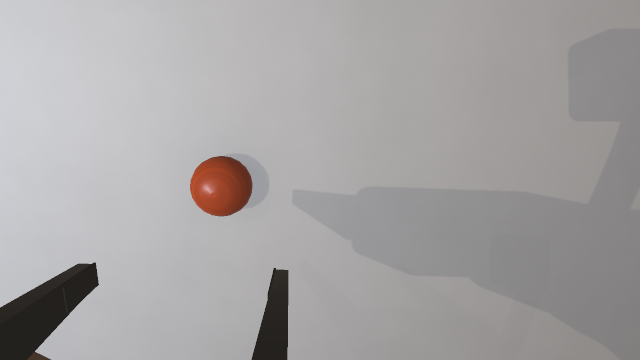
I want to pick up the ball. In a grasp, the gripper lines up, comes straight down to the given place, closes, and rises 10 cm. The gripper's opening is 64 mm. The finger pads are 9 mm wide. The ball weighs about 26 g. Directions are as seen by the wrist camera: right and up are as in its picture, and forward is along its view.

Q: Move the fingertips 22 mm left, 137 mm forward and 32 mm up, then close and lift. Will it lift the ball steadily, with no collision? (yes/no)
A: yes
